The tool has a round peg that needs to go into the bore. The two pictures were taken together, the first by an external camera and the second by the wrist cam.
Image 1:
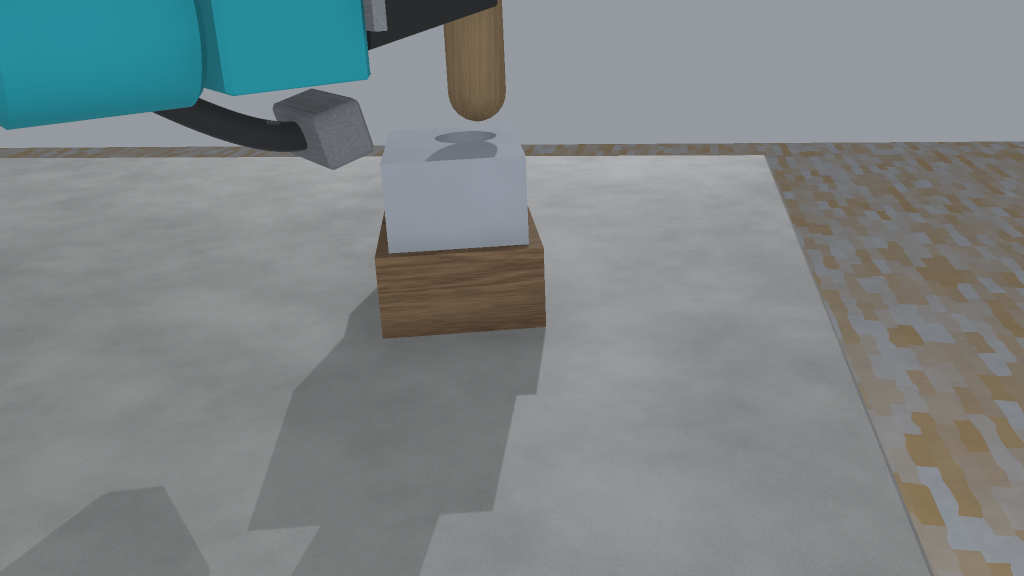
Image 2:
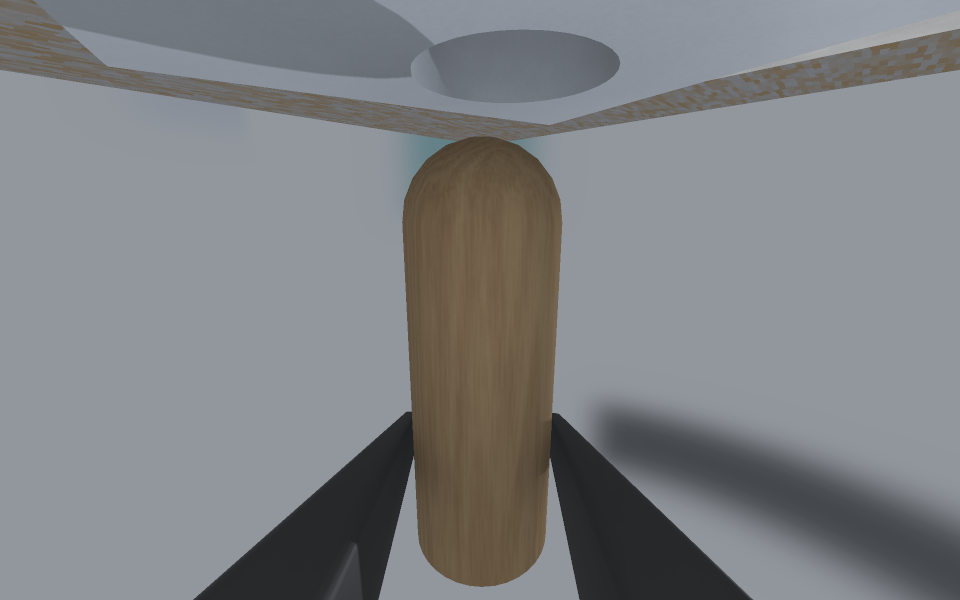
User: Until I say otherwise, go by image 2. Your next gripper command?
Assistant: Move the round peg 5.1 mm right and 5.5 mm to the near side. Then push it straight in.
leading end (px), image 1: (478, 120)
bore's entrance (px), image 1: (465, 136)
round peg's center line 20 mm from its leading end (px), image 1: (476, 81)
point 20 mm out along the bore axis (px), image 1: (463, 98)
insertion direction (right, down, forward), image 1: [0.04, 0.93, 0.35]
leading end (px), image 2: (482, 139)
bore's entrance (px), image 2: (512, 75)
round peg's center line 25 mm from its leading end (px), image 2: (482, 275)
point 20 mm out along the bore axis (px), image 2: (510, 204)
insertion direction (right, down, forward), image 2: [0.00, -0.97, -0.25]
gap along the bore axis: 8.6 mm
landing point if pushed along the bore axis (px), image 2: (482, 86)
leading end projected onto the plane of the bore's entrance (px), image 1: (479, 136)
